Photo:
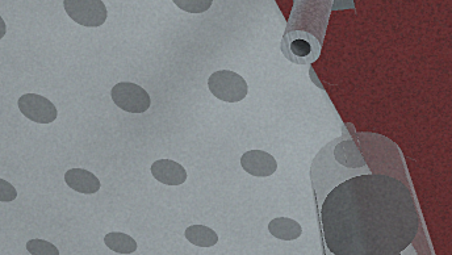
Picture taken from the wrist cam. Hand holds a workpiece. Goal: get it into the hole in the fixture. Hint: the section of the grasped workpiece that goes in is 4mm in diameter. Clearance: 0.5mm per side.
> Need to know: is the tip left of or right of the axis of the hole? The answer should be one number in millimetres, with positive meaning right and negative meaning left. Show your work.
Tip at x=347, y=127, hole at x=300, y=47
Gap along the axis ≈ 20.8 mm
Pushed straight in, it lands at x=356, y=75
Its miss has a component of 60.9 px right
Scale that way ≈ 4.05 px/mm
Offset = 60.9 / 4.05 = 15.0 mm
Final answer: 15.0
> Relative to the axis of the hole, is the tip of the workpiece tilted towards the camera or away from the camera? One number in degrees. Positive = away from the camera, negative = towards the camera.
5
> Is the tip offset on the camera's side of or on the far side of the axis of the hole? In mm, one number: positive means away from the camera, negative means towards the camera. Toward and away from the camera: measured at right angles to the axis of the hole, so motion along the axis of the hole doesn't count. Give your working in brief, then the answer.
Tip at x=347, y=127, hole at x=300, y=47
Gap along the axis ≈ 20.8 mm
Pushed straight in, it lands at x=356, y=75
Its miss has a component of 14.1 px away from the camera
Scale that way ≈ 3.3 px/mm
Offset = 14.1 / 3.3 = 4.3 mm
Final answer: 4.3
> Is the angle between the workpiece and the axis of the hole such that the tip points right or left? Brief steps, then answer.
Tip at x=347, y=127
30 mm back along its center line: x=369, y=219
If it were straight, that would be at x=331, y=224
The difference has a component of 36.0 px right
At about 5.07 px/mm, that's 36.0 / 5.07 = 7.1 mm
Its tail end leans asin(7.1 / 30) = 14° that way, so its tip points left
Final answer: left
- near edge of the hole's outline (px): x=302, y=39
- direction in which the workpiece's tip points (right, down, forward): [-0.20, -0.60, 0.78]
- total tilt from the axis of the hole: 15°
